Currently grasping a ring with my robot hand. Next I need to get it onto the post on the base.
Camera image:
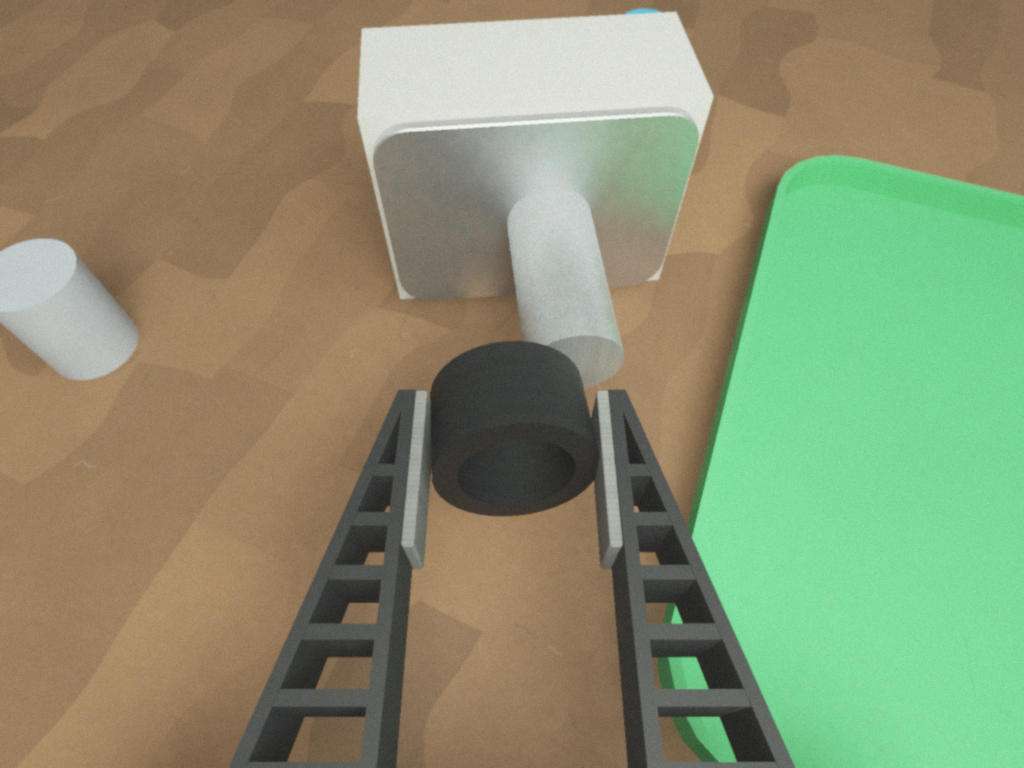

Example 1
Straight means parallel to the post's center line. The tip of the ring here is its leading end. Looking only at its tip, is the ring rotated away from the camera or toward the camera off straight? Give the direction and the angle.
Away from the camera, 8.7°

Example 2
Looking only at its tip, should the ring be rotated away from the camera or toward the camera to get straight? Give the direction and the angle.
Toward the camera, 8.7°
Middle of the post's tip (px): (575, 364)
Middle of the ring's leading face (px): (506, 393)
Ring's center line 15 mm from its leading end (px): (513, 448)
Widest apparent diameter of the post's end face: 99 px
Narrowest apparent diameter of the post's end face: 53 px
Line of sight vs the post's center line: 57.5 degrees
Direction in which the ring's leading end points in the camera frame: [-0.10, -0.75, 0.65]
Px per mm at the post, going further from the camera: 2.4
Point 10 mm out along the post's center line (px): (582, 402)
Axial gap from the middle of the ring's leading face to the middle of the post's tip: 4.8 mm
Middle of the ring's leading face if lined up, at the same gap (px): (578, 382)
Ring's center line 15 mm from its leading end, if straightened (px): (513, 453)
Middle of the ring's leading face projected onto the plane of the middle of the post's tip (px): (504, 375)
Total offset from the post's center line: 16.3 mm
